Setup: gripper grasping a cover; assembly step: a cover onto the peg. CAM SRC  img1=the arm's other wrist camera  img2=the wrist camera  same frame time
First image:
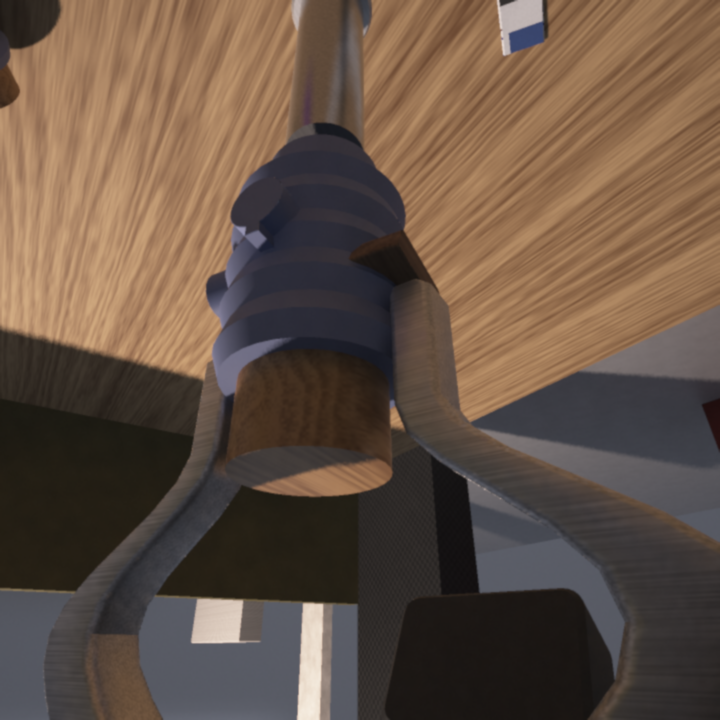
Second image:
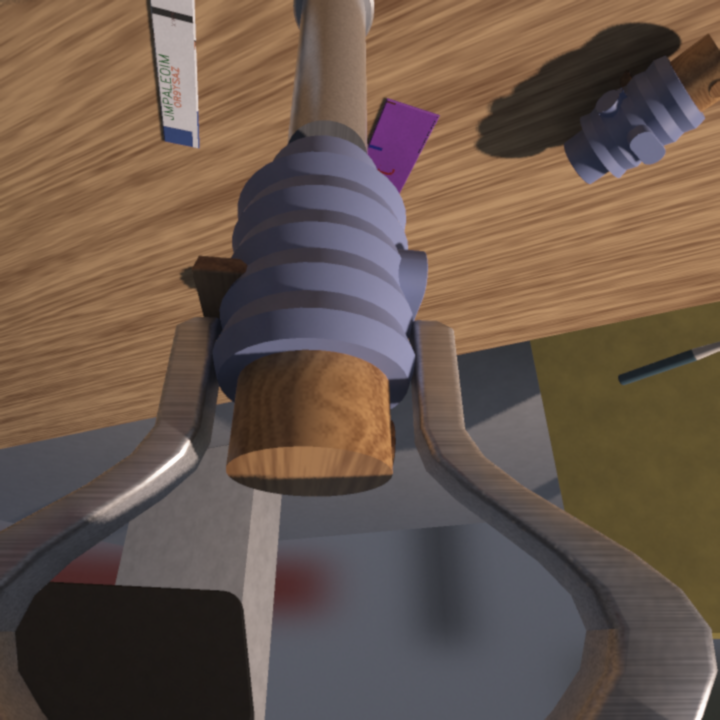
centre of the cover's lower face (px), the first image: (323, 182)
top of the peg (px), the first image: (324, 159)
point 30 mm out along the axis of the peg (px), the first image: (318, 277)
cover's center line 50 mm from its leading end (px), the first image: (312, 426)
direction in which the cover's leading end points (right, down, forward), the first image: [0.00, -0.87, 0.50]
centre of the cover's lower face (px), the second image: (324, 183)
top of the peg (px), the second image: (327, 157)
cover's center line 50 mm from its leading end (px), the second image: (312, 427)
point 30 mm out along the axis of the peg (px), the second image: (321, 275)
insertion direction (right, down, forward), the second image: [0.00, -0.87, 0.50]
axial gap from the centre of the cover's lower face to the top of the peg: 7.2 mm
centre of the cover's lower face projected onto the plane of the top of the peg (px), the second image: (325, 158)
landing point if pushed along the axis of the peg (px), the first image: (325, 157)
